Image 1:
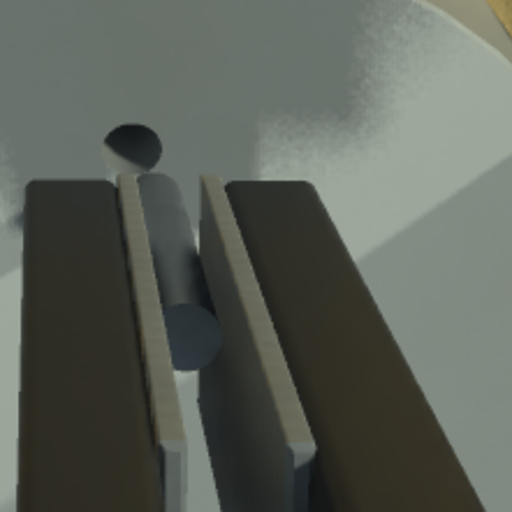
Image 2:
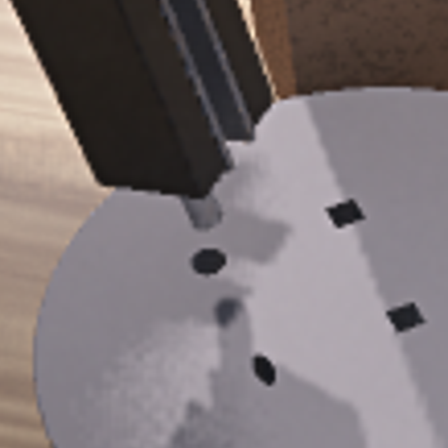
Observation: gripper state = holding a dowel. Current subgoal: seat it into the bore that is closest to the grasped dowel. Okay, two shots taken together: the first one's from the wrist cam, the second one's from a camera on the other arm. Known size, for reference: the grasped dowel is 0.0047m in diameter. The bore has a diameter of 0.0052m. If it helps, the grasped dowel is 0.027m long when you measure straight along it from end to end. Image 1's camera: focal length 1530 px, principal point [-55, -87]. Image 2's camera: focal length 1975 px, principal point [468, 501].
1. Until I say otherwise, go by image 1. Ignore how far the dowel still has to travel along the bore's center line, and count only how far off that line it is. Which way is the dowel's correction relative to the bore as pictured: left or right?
Left
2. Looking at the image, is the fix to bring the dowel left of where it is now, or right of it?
The fix is to bring it left.
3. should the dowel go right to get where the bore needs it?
no
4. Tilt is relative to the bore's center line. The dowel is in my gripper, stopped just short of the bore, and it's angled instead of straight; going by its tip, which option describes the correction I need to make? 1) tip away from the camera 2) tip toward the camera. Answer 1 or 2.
2
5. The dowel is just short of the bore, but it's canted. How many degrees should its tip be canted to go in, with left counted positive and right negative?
-2°
